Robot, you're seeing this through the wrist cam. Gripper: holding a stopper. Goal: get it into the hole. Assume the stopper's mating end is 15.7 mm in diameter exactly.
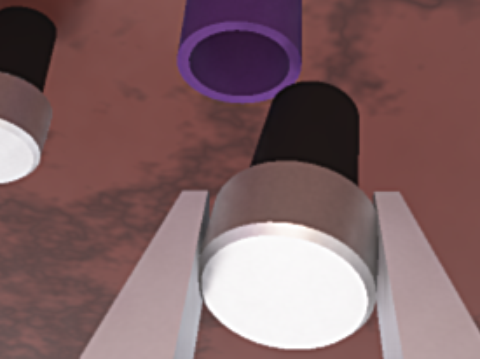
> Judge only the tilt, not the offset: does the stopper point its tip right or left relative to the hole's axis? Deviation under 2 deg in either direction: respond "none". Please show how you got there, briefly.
Tip at (314, 116)
30 mm back along its center line: (285, 282)
If it were straight, that would be at (316, 313)
The difference has a component of 32.6 px left
At about 8.13 px/mm, that's 32.6 / 8.13 = 4.0 mm
Its rear end leans asin(4.0 / 30) = 8° that way, so its tip points right
=> right
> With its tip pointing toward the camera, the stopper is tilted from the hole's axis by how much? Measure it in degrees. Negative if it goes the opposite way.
-12
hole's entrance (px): (239, 64)
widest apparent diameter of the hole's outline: 101 px
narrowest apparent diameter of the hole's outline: 66 px
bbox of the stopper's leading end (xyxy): [269, 80, 359, 151]
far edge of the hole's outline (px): (239, 96)
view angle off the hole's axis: 50 deg
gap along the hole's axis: 10.2 mm
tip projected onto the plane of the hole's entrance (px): (313, 65)
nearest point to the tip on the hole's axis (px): (235, 115)
